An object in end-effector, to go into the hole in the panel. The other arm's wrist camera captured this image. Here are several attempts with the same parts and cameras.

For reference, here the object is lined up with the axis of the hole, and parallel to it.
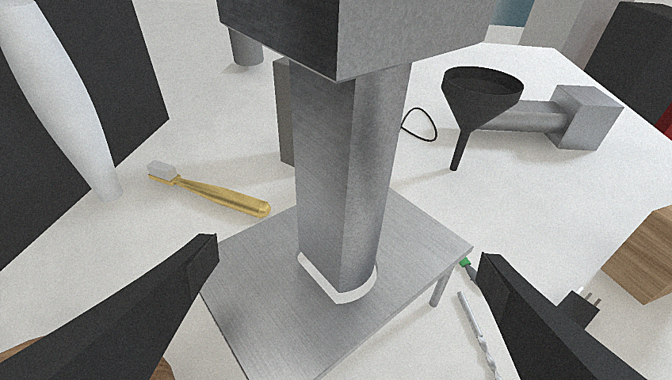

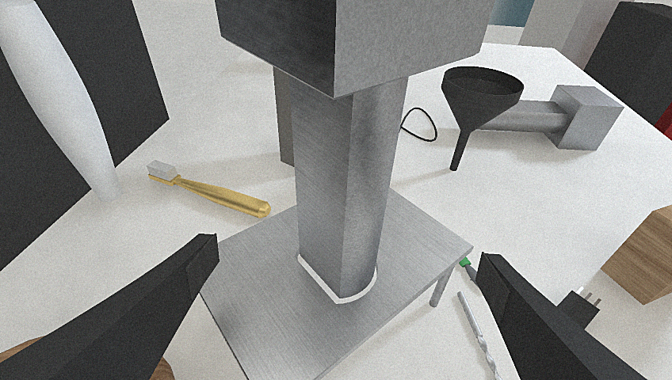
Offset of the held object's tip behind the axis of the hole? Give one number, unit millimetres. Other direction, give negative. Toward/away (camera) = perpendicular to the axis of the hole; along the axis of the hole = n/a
-0.5

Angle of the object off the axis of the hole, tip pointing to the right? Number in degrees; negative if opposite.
0

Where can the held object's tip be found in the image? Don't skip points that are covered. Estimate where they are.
[336, 265]

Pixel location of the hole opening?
[335, 265]

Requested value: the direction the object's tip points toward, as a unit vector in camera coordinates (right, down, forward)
[-0.03, 0.77, 0.64]
